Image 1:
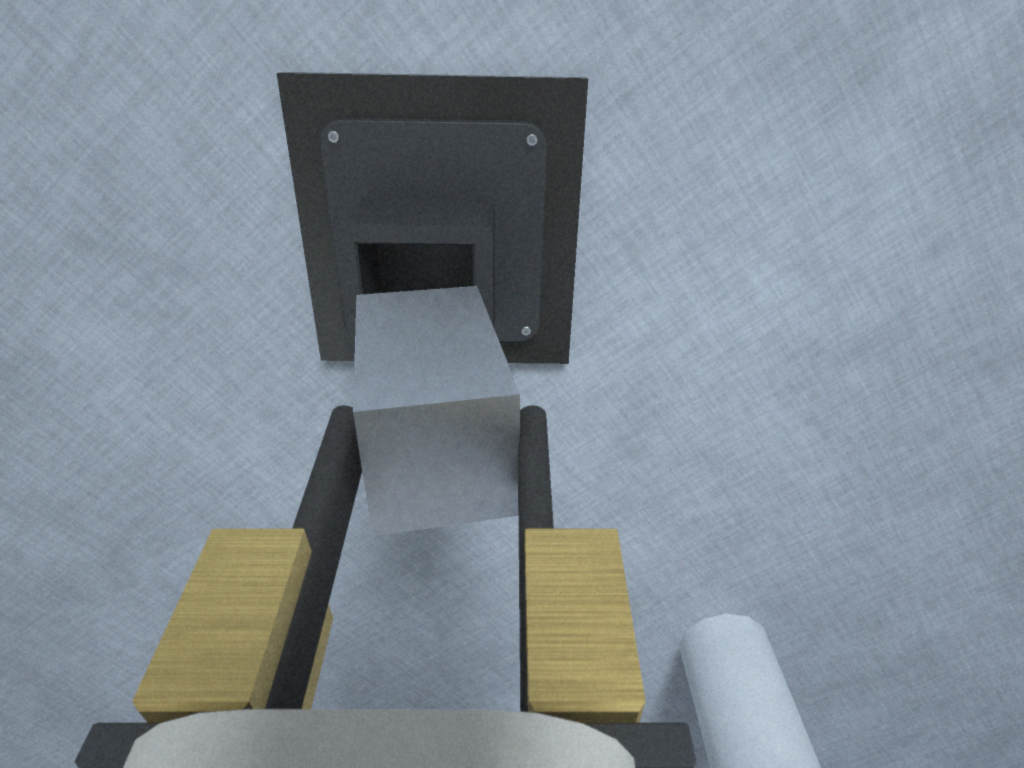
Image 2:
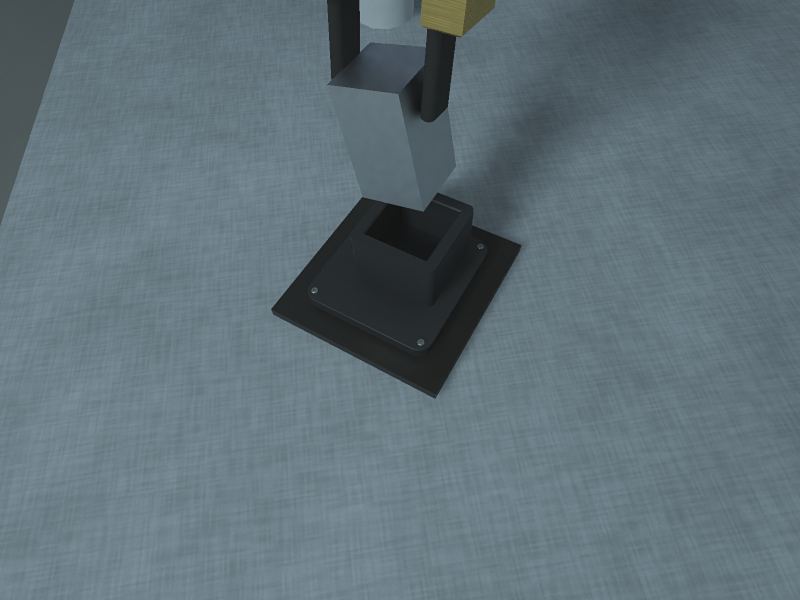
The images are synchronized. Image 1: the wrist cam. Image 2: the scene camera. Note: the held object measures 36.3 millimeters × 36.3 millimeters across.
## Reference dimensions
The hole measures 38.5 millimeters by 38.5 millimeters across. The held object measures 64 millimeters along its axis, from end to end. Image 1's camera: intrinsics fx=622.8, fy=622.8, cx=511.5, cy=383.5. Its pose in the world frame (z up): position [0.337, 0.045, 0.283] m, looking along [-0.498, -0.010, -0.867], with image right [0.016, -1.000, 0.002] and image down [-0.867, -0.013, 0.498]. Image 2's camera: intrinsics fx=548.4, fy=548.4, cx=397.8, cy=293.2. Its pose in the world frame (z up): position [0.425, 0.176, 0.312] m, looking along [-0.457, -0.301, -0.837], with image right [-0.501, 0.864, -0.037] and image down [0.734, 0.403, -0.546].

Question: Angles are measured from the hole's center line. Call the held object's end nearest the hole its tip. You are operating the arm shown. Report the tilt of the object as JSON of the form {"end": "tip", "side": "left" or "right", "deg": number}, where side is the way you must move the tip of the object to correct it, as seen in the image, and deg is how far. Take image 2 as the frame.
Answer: {"end": "tip", "side": "left", "deg": 9}
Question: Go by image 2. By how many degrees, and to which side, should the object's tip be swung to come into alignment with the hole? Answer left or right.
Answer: 9 degrees, left
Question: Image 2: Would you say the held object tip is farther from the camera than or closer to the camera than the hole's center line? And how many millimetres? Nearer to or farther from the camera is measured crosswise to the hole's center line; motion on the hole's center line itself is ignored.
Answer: farther, 6.3 mm
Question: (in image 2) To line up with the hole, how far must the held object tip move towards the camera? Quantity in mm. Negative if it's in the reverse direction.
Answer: 6.3
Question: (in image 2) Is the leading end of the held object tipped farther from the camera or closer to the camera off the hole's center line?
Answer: closer
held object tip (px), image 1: [422, 343]
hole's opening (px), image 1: [418, 299]
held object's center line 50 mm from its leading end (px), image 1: [437, 434]
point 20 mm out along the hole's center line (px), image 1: [410, 323]
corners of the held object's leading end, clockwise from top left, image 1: [356, 295], [476, 286], [479, 386], [370, 397]
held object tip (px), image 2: [409, 181]
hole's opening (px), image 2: [412, 221]
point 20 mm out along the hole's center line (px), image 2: [412, 196]
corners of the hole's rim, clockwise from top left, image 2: [399, 187], [459, 211], [426, 260], [364, 232]
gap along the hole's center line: 24.7 mm
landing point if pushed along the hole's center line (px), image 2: [410, 213]
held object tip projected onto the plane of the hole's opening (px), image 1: [430, 312]
